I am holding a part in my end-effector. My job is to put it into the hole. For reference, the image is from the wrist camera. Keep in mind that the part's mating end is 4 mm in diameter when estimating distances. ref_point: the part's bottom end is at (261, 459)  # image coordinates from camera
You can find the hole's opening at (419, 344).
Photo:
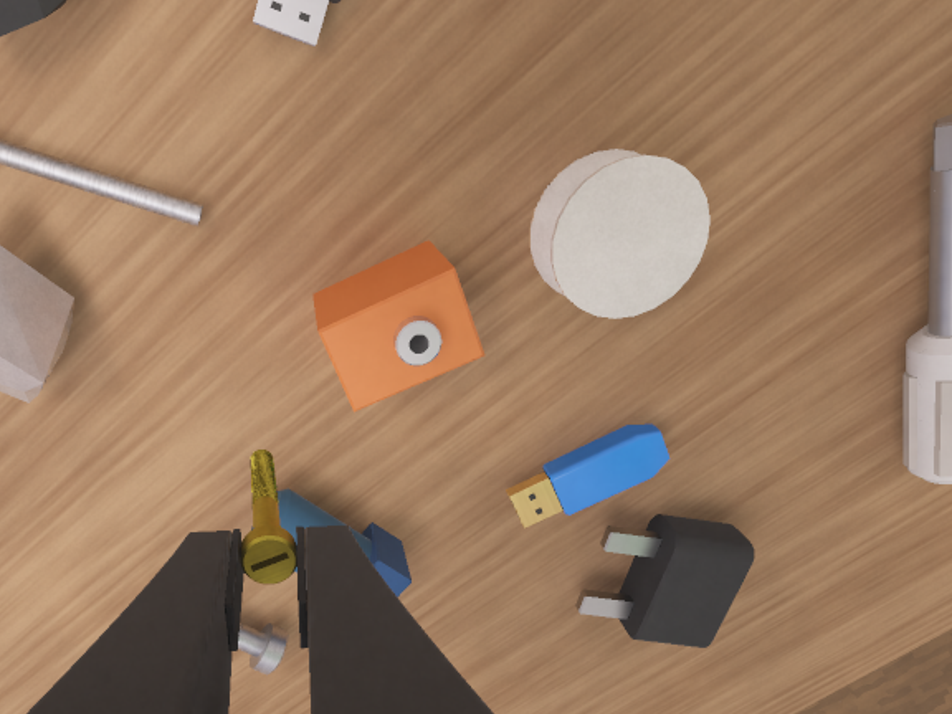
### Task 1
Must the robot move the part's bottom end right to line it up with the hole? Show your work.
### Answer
Leading end at (261, 459), hole at (419, 344)
Gap along the axis ≈ 43.8 mm
Pushed straight in, it lands at (267, 375)
Its miss has a component of 155.2 px left
Scale that way ≈ 4.69 px/mm
Offset = 155.2 / 4.69 = 33.1 mm
Answer: Yes

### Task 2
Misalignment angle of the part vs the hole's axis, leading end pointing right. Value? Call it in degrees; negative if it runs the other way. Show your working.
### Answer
Leading end at (261, 459)
30 mm back along its center line: (268, 551)
If it were straight, that would be at (256, 551)
The difference has a component of 12.1 px right
At about 7.35 px/mm, that's 12.1 / 7.35 = 1.6 mm
Its rear end leans asin(1.6 / 30) = 3° that way, so its leading end points left
Answer: -3
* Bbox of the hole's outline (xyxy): [409, 334, 429, 353]
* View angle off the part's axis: 24°
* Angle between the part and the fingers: 3°
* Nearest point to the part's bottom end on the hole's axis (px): (458, 420)
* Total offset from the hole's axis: 33.1 mm
